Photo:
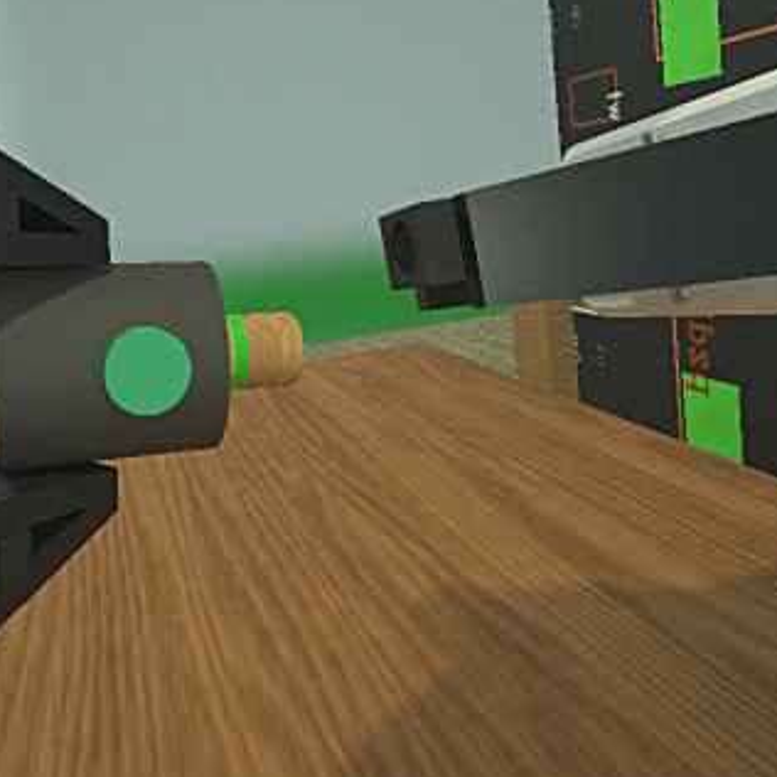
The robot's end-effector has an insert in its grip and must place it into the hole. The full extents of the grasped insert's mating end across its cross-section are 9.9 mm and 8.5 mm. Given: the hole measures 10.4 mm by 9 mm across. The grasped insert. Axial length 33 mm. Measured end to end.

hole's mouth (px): (401, 249)
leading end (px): (291, 348)
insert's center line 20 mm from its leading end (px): (118, 360)
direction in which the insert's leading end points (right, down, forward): [0.94, -0.03, 0.34]
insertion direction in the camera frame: [0.95, -0.17, 0.25]
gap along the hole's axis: 28.1 mm
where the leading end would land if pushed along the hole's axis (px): (502, 305)
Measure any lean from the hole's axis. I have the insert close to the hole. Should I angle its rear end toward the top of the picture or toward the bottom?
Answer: Bottom
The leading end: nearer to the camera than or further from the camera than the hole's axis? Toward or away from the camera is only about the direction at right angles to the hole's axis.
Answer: nearer
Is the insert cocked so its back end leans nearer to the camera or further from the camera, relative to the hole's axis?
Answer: nearer
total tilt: 10 degrees
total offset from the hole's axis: 29.8 mm
